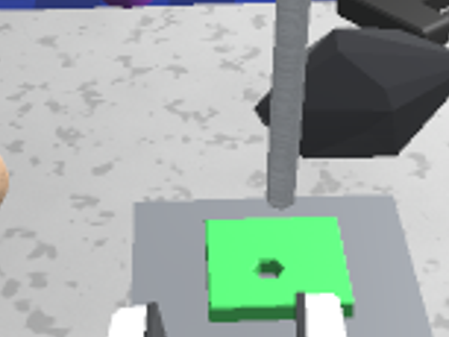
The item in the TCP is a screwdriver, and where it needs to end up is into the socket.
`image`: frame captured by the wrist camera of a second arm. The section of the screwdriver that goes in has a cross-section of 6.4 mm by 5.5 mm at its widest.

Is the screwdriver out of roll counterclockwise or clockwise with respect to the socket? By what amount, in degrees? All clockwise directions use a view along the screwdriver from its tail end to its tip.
Hard to tell from this view: probably between 32° clockwise and 4° counterclockwise. A closer look or another angle would help.
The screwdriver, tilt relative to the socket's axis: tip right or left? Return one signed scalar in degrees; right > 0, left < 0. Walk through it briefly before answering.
Tip at (280, 201)
30 mm back along its center line: (288, 82)
If it were straight, that would be at (284, 80)
The difference has a component of 3.4 px right
At about 5.14 px/mm, that's 3.4 / 5.14 = 0.7 mm
Its tail end leans asin(0.7 / 30) = 1° that way, so its tip points left
So: -1
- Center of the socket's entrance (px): (267, 268)
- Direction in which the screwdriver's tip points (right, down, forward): [-0.03, 0.79, 0.61]
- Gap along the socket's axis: 18.1 mm
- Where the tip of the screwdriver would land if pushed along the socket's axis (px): (277, 265)
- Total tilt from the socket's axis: 2°
